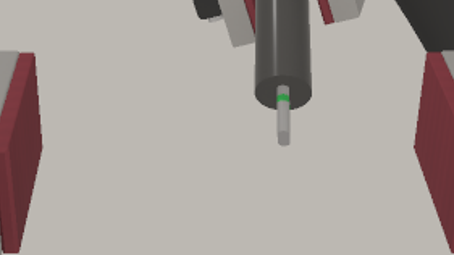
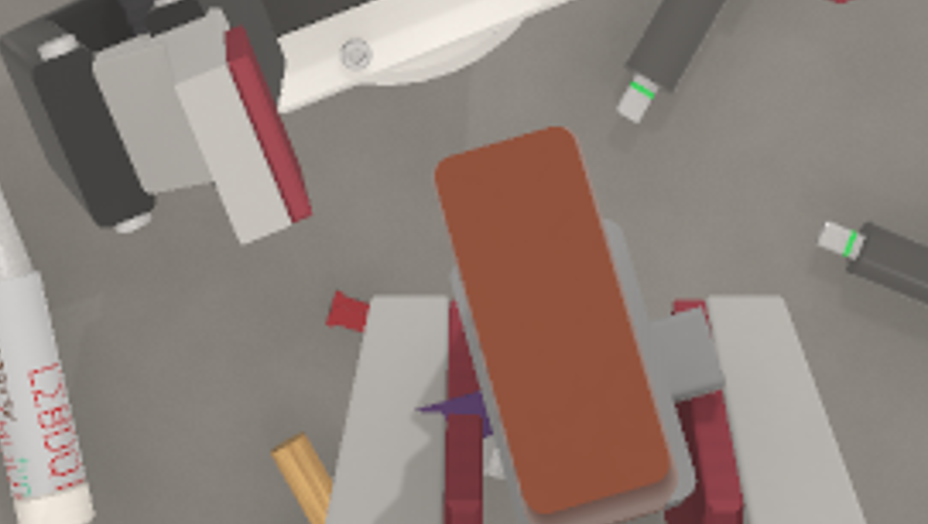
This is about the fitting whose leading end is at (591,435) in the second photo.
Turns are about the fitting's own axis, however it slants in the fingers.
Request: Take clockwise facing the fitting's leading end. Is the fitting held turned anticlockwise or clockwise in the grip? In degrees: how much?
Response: clockwise, 16 degrees
